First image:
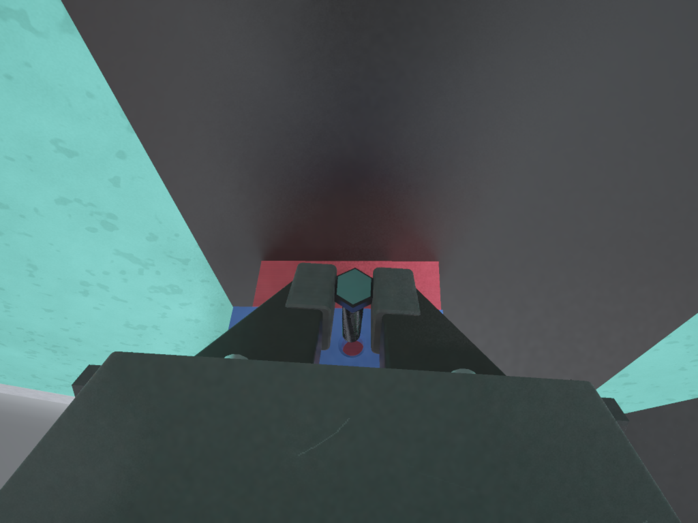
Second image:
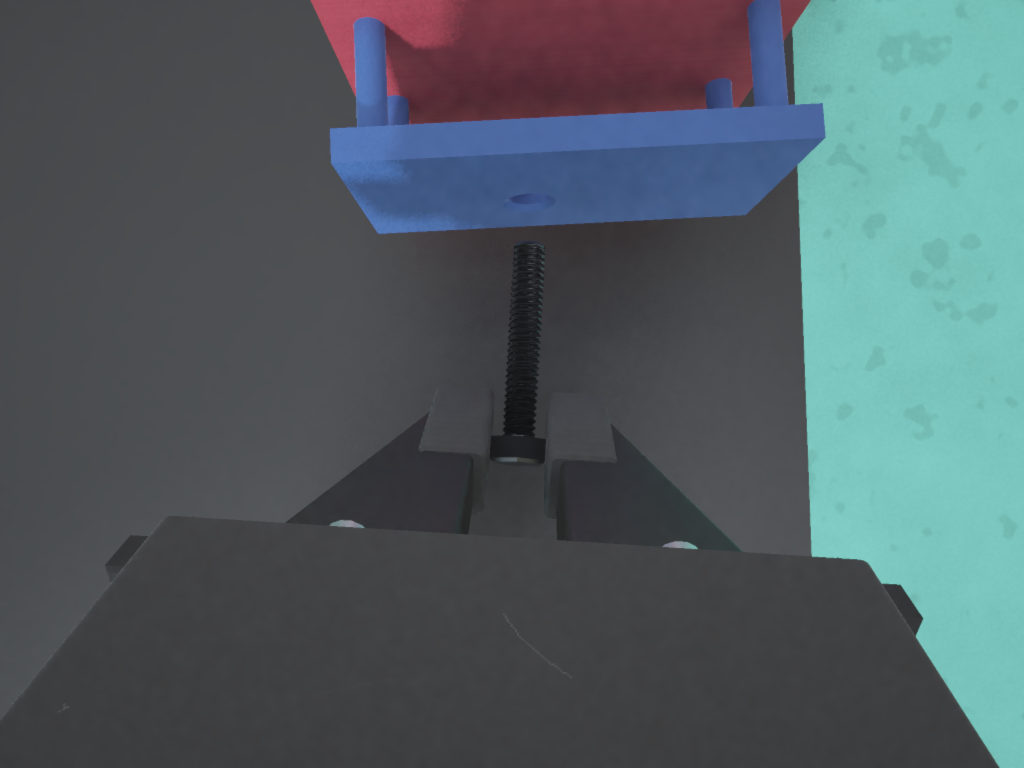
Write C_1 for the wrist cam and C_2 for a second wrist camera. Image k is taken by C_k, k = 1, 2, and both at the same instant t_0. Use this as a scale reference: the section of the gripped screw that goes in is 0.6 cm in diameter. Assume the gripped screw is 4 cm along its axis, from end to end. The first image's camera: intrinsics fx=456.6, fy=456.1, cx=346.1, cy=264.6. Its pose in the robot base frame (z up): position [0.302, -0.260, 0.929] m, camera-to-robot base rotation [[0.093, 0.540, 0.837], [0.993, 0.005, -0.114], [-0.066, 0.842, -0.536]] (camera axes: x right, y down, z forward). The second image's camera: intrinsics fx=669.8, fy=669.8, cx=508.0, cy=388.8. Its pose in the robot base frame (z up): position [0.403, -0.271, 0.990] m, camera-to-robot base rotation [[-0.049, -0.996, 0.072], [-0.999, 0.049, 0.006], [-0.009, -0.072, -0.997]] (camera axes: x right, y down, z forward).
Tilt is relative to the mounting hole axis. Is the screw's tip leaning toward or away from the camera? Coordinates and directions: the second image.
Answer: It's leaning away from the camera.

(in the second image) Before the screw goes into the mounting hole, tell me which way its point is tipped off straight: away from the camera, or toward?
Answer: Away

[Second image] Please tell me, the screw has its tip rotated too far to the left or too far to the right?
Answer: Too far to the right.
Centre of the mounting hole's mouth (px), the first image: [352, 344]
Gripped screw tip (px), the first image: [351, 333]
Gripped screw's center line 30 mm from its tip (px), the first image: [353, 300]
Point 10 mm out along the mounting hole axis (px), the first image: [349, 331]
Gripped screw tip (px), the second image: [529, 246]
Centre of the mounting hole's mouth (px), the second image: [529, 202]
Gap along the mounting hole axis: 8.2 mm
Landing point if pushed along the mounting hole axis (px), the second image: [527, 203]
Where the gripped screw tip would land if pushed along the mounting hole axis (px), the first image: [353, 343]

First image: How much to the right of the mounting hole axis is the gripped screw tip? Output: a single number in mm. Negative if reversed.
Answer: 0.4

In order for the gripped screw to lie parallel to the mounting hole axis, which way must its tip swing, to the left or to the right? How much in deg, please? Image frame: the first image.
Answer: Right, 4°

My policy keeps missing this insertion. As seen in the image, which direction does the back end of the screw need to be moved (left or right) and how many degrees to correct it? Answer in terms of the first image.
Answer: Left, 4 degrees
